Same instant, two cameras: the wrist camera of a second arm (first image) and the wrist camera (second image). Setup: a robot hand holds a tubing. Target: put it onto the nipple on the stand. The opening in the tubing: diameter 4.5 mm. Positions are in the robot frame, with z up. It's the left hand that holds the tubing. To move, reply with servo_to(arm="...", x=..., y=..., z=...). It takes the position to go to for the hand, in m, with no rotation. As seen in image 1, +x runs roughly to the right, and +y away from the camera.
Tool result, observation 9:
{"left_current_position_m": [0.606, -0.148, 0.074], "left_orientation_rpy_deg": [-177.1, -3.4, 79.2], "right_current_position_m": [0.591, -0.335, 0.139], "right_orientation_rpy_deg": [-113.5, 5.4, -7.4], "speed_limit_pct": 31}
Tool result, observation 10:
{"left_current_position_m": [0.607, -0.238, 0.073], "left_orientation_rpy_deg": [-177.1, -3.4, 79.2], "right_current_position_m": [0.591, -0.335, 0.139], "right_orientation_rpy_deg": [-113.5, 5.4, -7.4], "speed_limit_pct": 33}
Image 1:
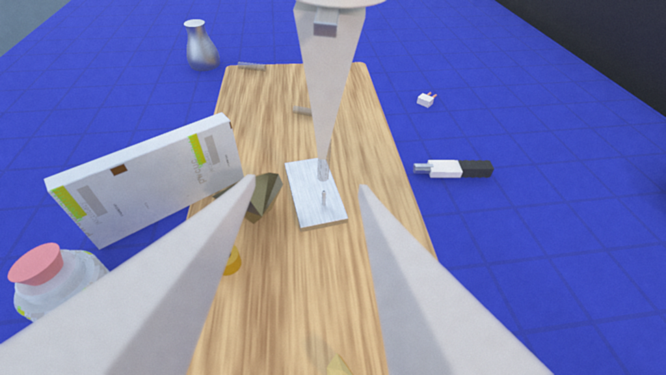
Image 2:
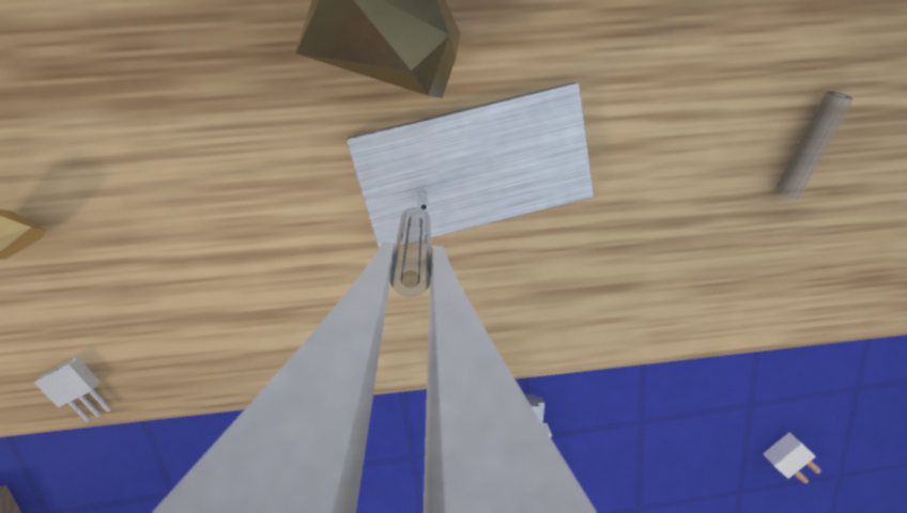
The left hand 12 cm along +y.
servo_to(arm="left", x=0.607, y=-0.118, z=0.073)
